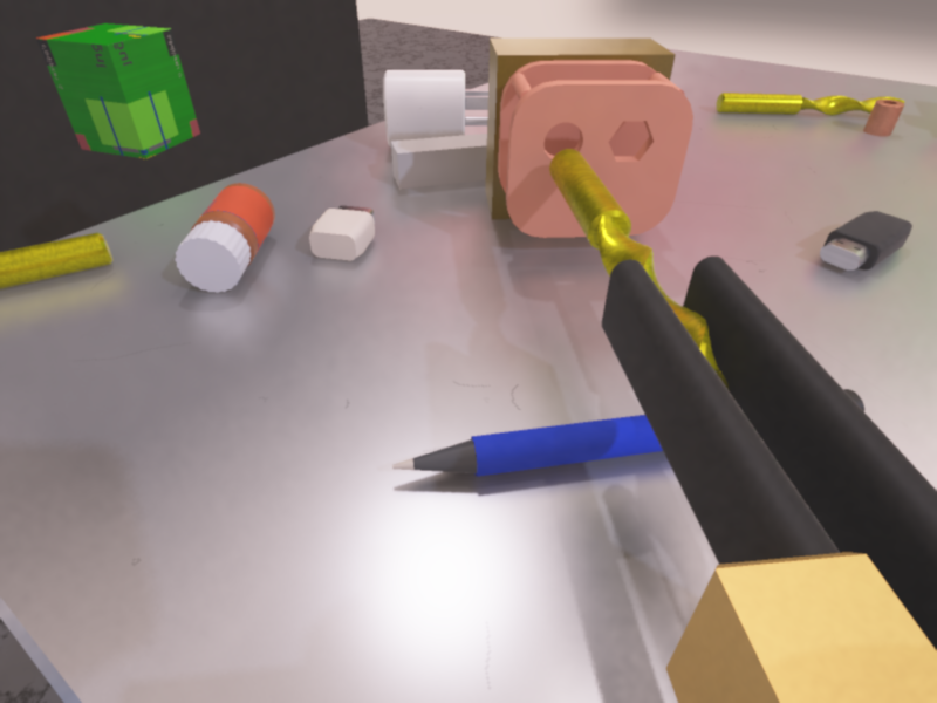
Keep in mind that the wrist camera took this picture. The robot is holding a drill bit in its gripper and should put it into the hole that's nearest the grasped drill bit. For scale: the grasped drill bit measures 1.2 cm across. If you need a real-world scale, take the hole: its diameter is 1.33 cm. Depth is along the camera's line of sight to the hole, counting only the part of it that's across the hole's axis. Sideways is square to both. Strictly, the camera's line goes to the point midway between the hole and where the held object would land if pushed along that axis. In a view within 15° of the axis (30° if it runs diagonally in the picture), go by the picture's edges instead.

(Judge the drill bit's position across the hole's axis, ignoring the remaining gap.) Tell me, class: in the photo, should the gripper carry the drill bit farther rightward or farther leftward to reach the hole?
It should carry it farther rightward.
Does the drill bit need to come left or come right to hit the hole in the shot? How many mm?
Right, 3 mm
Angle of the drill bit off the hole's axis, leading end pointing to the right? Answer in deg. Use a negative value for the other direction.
-2
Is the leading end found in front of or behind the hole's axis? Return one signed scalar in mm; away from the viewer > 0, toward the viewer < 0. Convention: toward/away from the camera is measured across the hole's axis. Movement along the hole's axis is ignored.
5
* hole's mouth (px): [563, 142]
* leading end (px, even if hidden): [566, 165]
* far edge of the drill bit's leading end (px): [572, 176]
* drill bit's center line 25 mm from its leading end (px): [585, 195]
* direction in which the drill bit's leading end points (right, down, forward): [-0.11, -0.62, 0.78]
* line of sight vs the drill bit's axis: 25 degrees
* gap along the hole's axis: 6 mm
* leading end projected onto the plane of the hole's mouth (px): [562, 159]
